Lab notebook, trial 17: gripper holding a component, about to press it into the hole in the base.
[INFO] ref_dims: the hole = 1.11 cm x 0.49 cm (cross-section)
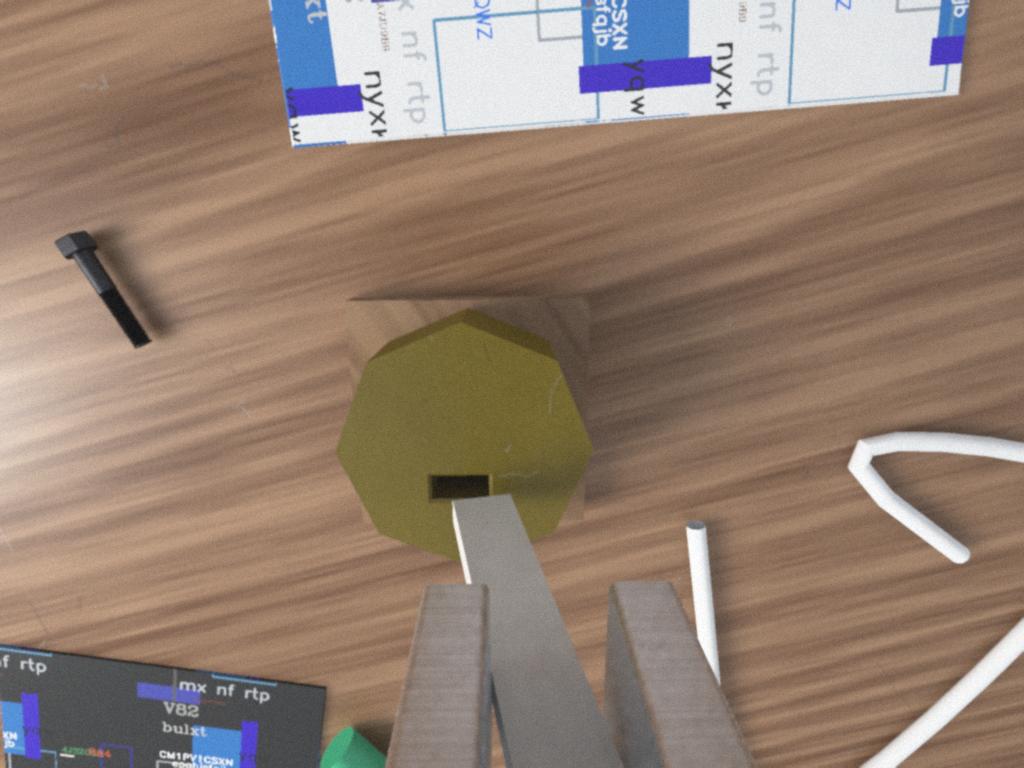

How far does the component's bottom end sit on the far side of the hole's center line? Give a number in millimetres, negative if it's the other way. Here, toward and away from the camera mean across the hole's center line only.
+1
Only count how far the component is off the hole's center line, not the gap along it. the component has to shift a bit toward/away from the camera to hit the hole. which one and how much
toward, 1 mm
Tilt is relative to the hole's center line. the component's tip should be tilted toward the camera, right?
no
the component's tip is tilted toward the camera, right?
yes
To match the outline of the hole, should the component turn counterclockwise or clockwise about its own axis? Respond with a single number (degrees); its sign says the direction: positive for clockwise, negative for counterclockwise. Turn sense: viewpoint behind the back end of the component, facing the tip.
0
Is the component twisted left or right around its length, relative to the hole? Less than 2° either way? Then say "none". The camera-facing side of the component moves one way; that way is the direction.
none
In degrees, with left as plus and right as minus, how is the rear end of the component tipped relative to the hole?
-12°
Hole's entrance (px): x=460, y=488
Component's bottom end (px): x=481, y=506
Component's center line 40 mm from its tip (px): x=536, y=682
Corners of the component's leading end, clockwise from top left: x=452, y=499, x=509, y=493, x=509, y=513, x=453, y=520
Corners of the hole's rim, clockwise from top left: x=430, y=477, x=488, y=476, x=489, y=499, x=431, y=500
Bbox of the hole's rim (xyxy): [430, 476, 489, 500]
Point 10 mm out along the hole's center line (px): x=455, y=513
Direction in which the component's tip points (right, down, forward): [-0.21, -0.33, 0.92]
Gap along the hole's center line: 4 mm
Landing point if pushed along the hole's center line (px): x=482, y=496
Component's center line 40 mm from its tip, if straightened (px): x=467, y=666
